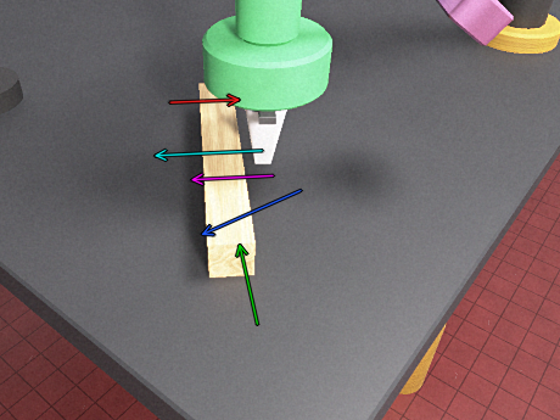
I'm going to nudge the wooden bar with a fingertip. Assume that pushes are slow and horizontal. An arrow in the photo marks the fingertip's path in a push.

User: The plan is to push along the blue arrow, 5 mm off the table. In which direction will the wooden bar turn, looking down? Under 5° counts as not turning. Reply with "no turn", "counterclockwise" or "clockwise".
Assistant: clockwise
